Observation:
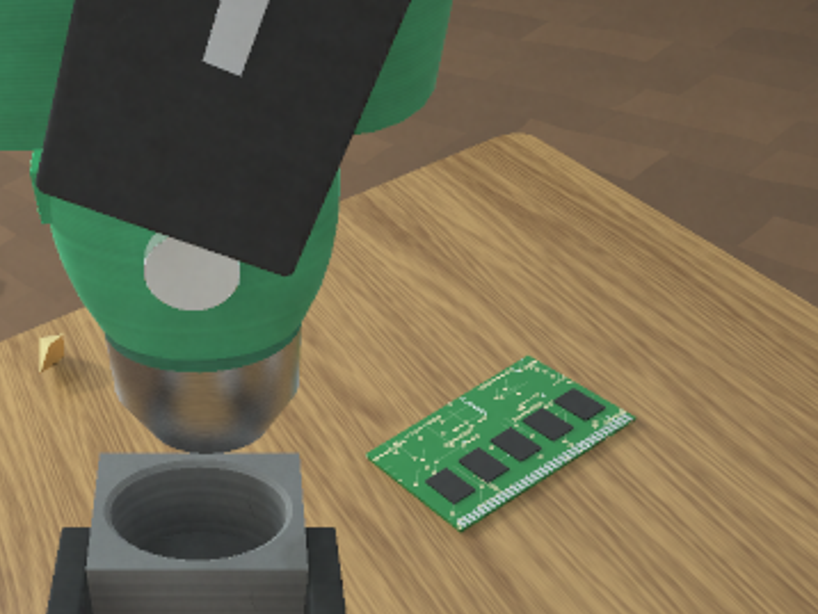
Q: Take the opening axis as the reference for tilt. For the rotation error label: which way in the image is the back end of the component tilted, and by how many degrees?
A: Left, 3°
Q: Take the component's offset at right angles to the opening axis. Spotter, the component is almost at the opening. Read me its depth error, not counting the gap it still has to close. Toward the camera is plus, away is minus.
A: -2 mm
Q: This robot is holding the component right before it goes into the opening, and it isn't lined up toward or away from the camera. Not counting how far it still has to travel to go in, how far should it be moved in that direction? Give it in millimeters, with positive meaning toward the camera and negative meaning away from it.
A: +2 mm
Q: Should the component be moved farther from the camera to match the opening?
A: No
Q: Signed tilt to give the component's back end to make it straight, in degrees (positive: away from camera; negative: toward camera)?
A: +8°
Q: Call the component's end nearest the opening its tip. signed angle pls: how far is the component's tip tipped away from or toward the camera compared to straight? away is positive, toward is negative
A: +8°
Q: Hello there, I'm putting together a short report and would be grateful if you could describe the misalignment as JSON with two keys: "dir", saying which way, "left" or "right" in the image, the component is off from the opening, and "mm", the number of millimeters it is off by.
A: {"dir": "right", "mm": 2}
